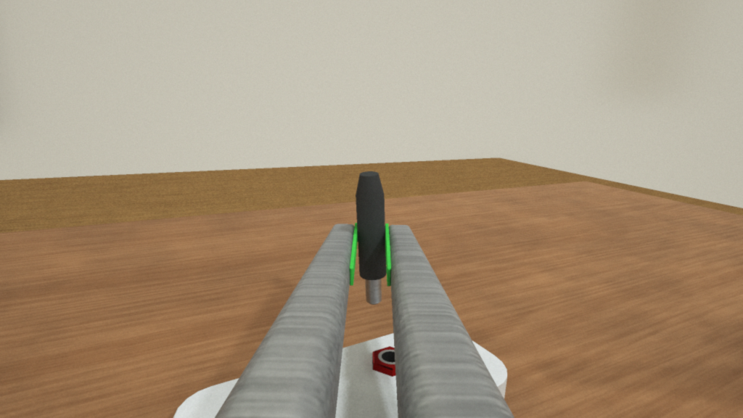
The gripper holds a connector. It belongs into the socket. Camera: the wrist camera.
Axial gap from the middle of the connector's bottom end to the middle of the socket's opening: 6 mm
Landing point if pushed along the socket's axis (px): (373, 318)
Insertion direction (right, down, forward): [-0.04, 0.97, 0.25]

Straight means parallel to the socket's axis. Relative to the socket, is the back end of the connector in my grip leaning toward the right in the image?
No

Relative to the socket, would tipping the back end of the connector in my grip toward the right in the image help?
Yes
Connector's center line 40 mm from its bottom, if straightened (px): (379, 190)

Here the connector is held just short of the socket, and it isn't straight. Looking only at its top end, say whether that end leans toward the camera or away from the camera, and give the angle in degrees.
Toward the camera, 5°

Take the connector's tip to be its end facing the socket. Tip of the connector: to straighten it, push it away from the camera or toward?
Toward
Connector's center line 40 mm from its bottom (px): (369, 193)
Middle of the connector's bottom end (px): (373, 301)
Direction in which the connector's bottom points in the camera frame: [0.03, 0.94, 0.34]

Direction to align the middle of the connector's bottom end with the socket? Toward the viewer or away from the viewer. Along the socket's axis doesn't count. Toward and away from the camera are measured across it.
Toward

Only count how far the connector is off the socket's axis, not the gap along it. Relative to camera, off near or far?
Far
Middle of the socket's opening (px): (391, 356)
